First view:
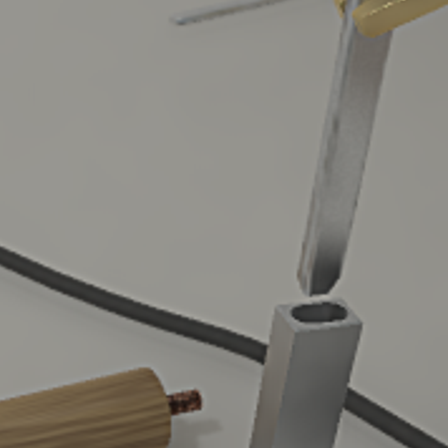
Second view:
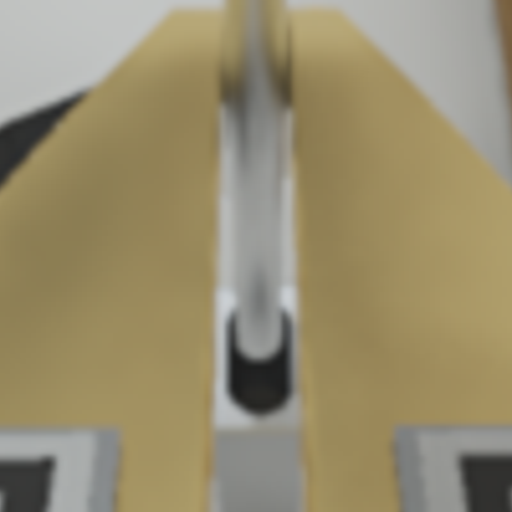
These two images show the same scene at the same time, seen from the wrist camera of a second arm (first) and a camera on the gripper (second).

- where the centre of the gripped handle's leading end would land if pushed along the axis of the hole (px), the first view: (311, 314)
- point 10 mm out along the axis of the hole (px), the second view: (259, 327)
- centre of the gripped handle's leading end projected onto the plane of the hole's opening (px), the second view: (258, 338)
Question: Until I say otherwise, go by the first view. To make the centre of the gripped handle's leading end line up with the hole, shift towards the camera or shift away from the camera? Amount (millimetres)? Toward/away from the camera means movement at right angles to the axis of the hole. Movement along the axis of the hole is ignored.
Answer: away, 1.0 mm
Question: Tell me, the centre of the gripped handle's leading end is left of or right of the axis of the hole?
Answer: left
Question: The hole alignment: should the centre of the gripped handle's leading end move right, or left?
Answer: right
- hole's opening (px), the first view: (319, 312)
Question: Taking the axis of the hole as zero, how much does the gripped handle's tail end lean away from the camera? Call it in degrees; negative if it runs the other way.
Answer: -0.6
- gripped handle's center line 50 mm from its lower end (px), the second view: (256, 103)
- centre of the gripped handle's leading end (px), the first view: (316, 292)
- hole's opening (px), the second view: (259, 356)
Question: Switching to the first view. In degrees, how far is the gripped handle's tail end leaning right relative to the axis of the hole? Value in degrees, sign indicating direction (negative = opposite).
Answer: -0.6
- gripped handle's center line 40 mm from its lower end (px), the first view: (354, 94)
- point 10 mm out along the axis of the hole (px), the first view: (328, 269)
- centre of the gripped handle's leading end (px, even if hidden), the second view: (258, 323)
